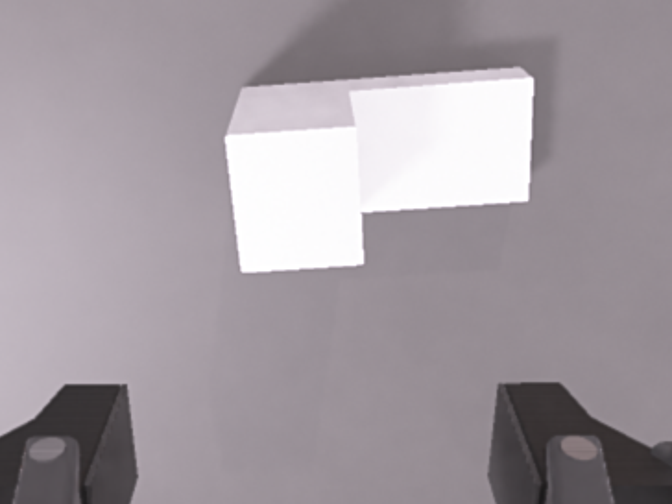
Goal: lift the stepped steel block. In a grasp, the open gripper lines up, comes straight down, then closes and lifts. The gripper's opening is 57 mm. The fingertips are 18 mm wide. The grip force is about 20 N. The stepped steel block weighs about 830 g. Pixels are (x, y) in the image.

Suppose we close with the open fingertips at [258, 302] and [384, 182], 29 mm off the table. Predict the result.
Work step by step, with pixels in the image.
Way in: clear.
The fingers overlap it by 23 mm from their tips.
They meet a corner or a slope.
That's too steep for friction to hold.
Answer: It slips out as the fingers close.
